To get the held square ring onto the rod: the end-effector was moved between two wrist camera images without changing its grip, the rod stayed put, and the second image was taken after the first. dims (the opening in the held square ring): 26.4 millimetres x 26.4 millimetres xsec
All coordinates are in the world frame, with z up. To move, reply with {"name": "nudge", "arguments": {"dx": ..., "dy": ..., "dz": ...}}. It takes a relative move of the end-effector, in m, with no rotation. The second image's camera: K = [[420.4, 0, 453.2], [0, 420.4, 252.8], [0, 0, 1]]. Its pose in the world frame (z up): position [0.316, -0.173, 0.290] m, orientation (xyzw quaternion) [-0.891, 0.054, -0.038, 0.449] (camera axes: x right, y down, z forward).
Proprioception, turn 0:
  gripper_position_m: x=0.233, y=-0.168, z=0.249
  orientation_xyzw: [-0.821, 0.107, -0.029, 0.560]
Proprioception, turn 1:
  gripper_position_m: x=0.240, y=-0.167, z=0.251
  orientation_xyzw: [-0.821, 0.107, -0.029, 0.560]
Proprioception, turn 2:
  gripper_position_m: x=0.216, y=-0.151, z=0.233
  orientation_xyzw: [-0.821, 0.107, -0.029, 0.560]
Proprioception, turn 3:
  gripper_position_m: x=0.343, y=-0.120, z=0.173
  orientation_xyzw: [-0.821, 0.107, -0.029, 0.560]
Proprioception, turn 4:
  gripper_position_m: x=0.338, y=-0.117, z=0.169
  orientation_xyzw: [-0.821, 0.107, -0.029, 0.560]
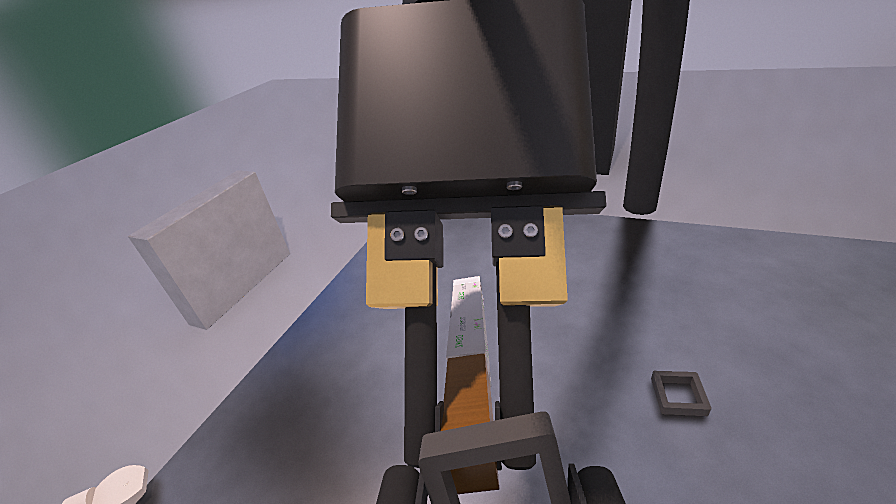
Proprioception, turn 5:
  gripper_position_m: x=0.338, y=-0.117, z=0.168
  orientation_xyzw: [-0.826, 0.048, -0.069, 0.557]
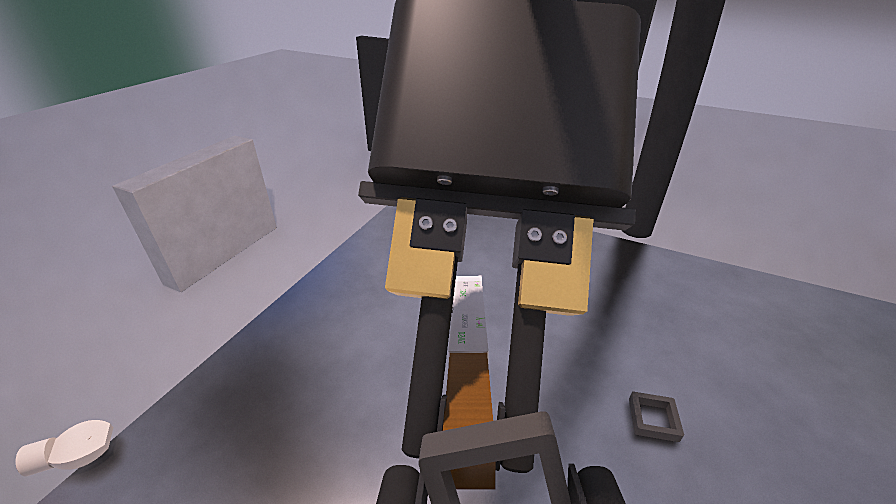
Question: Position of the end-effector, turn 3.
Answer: x=0.343, y=-0.120, z=0.173
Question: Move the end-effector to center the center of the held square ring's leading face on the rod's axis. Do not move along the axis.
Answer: {"name": "nudge", "arguments": {"dx": -0.008, "dy": 0.001, "dz": -0.001}}
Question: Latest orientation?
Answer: [-0.826, 0.048, -0.069, 0.557]
